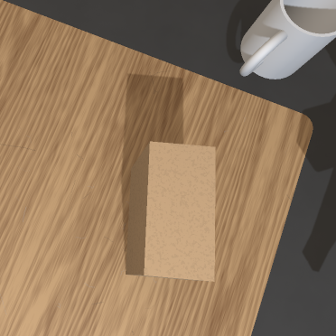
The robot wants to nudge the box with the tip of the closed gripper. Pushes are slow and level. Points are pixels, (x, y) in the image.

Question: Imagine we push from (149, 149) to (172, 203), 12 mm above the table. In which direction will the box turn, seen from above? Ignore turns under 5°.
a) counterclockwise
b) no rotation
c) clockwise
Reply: c
